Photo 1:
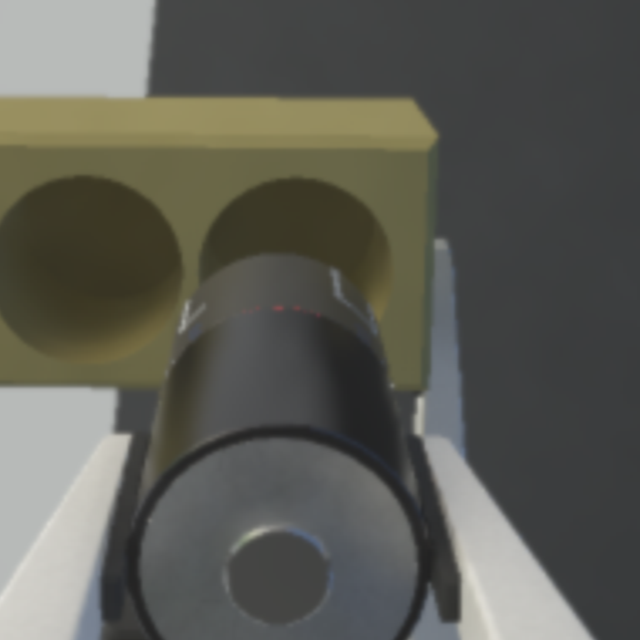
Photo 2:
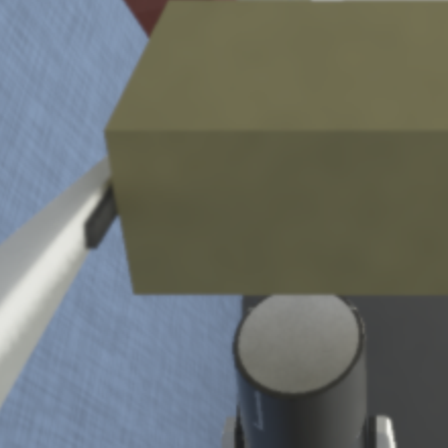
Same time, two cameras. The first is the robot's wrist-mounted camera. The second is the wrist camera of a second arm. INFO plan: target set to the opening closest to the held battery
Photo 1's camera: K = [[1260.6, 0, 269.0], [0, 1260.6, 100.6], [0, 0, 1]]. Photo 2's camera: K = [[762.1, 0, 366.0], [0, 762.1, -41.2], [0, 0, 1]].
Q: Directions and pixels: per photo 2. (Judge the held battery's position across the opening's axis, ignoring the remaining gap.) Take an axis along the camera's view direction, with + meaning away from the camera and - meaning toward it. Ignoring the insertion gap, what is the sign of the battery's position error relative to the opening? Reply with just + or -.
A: -
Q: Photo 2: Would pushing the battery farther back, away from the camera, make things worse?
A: No
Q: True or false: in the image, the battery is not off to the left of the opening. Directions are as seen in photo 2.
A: True
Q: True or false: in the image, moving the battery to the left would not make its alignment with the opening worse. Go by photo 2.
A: True
